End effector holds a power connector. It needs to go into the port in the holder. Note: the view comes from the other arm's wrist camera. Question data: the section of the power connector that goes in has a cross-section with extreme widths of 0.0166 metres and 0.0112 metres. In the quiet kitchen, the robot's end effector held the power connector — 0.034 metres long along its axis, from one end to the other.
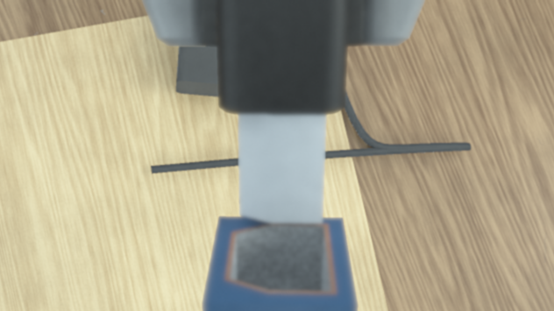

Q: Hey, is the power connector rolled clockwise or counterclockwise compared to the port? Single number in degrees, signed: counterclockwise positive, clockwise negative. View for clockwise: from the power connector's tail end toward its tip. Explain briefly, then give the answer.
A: Across its tip, its midline runs from (242, 201) to (319, 201)
Matched to the port, that would run from (242, 201) to (319, 201)
So it's rolled about 0°
So: 0
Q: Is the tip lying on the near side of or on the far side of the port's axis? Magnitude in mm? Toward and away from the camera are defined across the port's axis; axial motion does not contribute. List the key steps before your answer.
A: Tip at (280, 201), port at (280, 255)
Gap along the axis ≈ 0.5 mm
Pushed straight in, it lands at (280, 204)
Its miss has a component of 50.9 px to the far side
Scale that way ≈ 3.26 px/mm
Offset = 50.9 / 3.26 = 15.6 mm
So: Far side, 15.6 mm
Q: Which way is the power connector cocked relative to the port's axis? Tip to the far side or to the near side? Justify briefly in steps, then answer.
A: Tip at (280, 201)
20 mm back along its center line: (282, 61)
If it were straight, that would be at (282, 63)
The difference has a component of 1.5 px to the far side
At about 1.75 px/mm, that's 1.5 / 1.75 = 0.9 mm
Its tail end leans asin(0.9 / 20) = 3° that way, so its tip points to the near side
So: Near side
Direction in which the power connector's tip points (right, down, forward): [0.01, 0.92, 0.40]
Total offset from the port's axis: 15.6 mm
